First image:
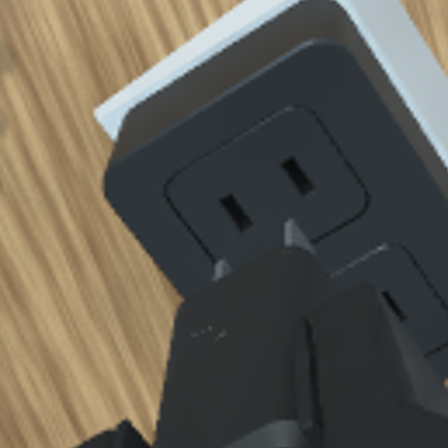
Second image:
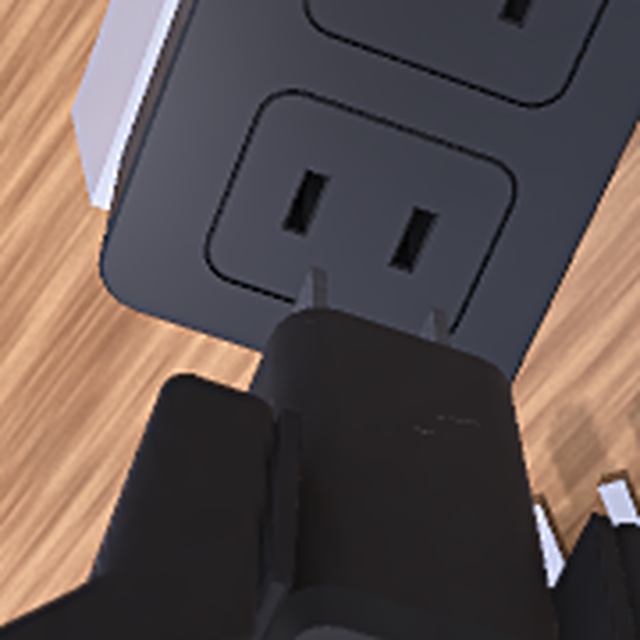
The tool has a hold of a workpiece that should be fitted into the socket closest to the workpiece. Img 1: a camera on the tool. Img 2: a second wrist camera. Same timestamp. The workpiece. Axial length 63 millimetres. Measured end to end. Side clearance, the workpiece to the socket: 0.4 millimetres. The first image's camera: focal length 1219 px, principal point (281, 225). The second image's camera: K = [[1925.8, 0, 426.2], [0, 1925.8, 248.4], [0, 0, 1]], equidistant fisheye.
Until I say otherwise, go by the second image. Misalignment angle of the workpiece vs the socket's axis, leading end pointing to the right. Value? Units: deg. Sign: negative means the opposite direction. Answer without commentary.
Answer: 0.0
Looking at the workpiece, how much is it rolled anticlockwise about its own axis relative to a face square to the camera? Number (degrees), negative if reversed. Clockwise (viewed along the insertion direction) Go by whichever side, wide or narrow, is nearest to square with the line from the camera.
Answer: -25.0
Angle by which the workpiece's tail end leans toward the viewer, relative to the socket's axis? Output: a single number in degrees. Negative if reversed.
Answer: 0.0
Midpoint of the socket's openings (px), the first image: (267, 196)
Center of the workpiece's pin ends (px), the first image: (265, 255)
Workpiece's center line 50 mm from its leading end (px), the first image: (257, 447)
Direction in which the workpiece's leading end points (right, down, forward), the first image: [0.01, -0.43, 0.90]
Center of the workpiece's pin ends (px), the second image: (367, 313)
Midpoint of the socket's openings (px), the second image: (360, 221)
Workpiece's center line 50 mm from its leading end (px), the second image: (388, 613)
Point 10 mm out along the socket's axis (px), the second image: (363, 261)
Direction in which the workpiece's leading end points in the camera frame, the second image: [-0.06, -0.43, 0.90]
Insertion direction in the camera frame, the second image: [-0.06, -0.43, 0.90]
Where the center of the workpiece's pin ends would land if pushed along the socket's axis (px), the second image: (361, 220)
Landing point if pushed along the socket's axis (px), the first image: (267, 196)
